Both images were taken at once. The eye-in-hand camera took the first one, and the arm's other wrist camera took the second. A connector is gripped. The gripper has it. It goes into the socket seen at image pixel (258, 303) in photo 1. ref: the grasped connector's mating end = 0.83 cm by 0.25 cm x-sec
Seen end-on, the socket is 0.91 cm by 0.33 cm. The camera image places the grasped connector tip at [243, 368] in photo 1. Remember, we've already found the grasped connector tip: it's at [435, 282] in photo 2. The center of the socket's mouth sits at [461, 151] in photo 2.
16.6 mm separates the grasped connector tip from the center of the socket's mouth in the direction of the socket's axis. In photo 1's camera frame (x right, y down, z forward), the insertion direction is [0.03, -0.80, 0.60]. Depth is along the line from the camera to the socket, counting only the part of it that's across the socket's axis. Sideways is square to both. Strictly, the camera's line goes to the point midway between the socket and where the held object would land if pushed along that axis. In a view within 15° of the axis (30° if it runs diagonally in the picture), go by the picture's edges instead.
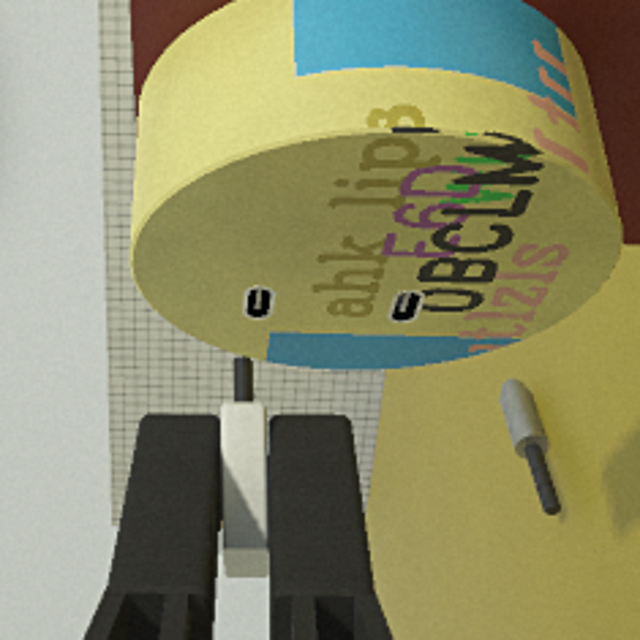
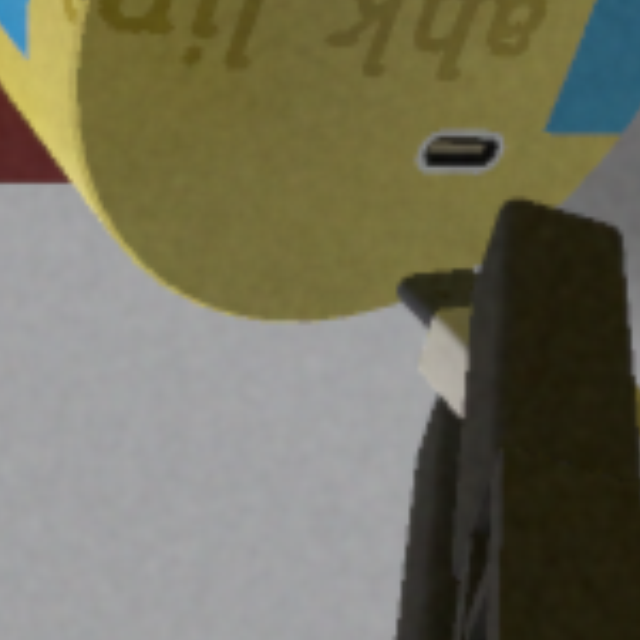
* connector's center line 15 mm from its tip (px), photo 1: [245, 482]
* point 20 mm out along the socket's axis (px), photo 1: [260, 433]
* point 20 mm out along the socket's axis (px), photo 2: [588, 271]
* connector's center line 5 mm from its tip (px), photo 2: [468, 316]
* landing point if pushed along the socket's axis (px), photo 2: [336, 177]
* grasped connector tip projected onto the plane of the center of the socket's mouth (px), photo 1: [243, 257]
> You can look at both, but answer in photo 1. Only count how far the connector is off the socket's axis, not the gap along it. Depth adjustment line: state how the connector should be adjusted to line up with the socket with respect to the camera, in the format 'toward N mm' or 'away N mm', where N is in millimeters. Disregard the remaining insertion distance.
away 14 mm
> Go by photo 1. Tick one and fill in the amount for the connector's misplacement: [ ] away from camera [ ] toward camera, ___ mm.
Toward camera, 14 mm
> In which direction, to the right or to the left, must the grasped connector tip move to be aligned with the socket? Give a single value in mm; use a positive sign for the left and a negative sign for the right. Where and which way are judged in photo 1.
-2
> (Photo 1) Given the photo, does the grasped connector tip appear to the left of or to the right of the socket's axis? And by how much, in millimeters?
2 mm left
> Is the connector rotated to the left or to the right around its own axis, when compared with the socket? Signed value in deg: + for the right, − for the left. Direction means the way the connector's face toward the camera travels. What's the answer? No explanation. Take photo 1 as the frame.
-4.1
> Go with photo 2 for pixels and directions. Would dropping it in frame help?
No
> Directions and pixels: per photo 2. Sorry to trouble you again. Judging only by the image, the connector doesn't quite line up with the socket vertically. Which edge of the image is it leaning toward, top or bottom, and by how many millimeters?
Bottom, 10 mm
